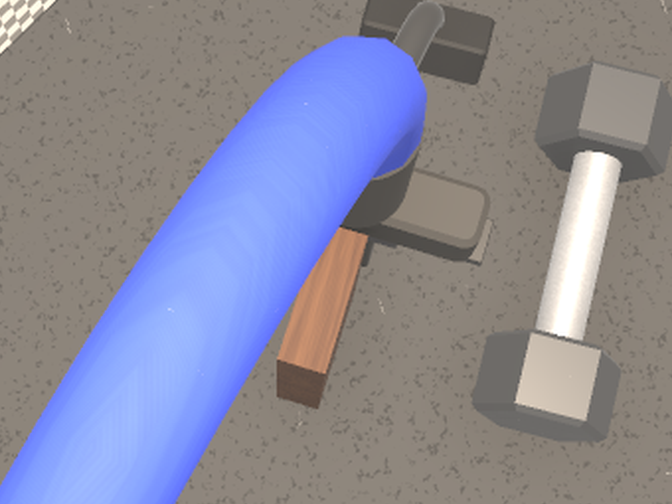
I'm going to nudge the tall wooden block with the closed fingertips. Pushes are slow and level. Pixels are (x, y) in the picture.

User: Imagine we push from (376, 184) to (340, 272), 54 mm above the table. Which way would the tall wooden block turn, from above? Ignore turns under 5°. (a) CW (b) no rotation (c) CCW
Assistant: b
